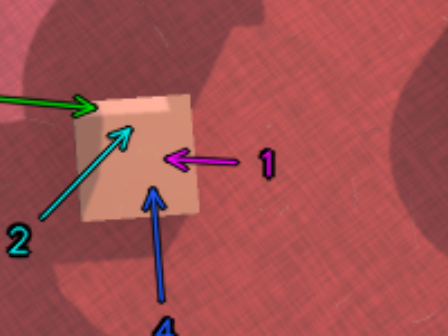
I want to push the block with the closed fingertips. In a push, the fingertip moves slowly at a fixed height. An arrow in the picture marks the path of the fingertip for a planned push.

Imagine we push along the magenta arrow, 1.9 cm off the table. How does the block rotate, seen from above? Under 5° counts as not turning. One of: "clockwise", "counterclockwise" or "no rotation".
no rotation
